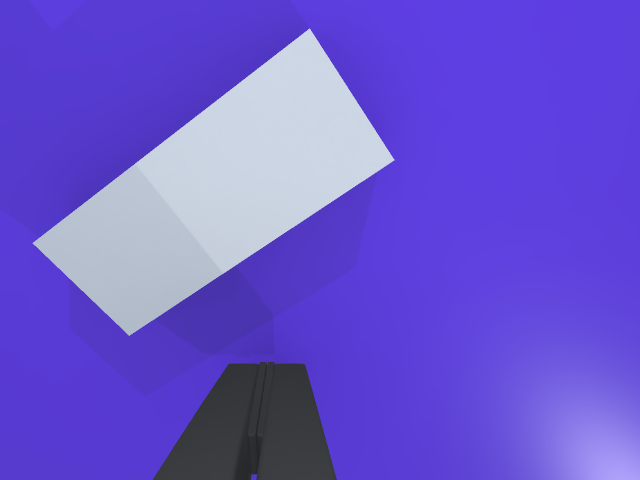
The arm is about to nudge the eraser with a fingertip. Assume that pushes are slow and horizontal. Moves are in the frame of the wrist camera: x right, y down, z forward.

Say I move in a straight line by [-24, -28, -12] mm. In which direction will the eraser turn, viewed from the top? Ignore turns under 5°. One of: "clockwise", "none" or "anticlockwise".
clockwise
